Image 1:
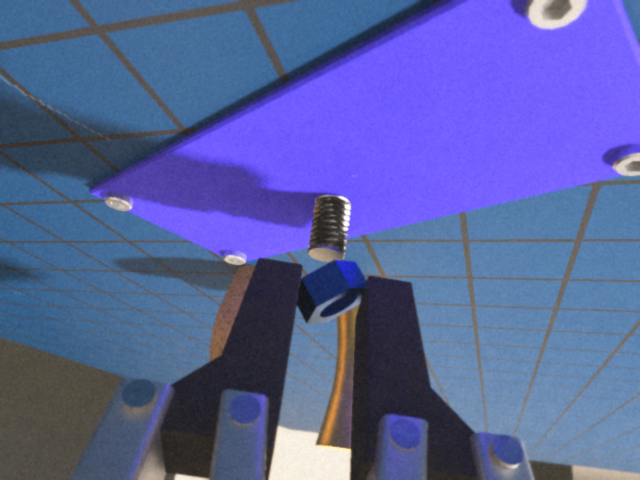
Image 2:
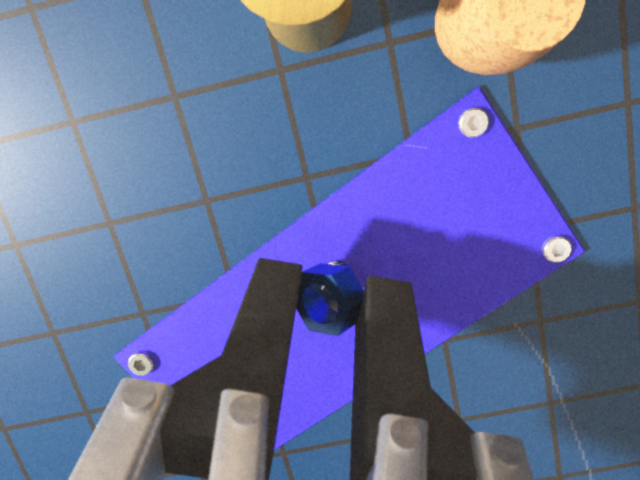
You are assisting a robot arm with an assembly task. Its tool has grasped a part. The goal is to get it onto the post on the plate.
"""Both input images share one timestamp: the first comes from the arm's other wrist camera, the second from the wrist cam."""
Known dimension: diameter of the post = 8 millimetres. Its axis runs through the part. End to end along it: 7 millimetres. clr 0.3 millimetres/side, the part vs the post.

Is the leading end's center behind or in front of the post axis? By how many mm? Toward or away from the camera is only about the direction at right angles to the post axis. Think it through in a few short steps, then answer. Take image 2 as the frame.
Image 2: leading end at [338, 293], post at [337, 295]
Image 1: leading end at [323, 277], post at [325, 255]
Let g be the gap along the axis, d the offset away from image 2's camera, and s the offset to the right in image 2
s ≈ 0.2 mm
In image 2 it looks -0.5 mm out along the axis: 0.39 g + 0.92 d = -0.5
In image 1 it looks 4.7 mm out along the axis: 0.92 g - 0.38 d + 0.06 s = 4.7
Solving: g = 4.1 mm, d = -2.3 mm
So: in front, 2.3 mm
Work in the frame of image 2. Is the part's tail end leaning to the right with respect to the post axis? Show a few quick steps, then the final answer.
Leading end at [338, 293]
10 mm back along its center line: [310, 309]
If it were straight, that would be at [339, 313]
The difference has a component of 29.3 px to the left
At about 5.15 px/mm, that's 29.3 / 5.15 = 5.7 mm
Its tail end leans asin(5.7 / 10) = 35° that way, so its leading end points to the right
So: no
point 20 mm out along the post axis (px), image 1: [312, 352]
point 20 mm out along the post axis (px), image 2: [339, 338]
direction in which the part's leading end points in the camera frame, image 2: [0.58, -0.24, 0.78]
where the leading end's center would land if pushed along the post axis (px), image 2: [337, 285]
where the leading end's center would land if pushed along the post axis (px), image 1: [326, 259]
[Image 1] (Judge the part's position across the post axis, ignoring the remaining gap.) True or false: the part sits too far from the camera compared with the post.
True
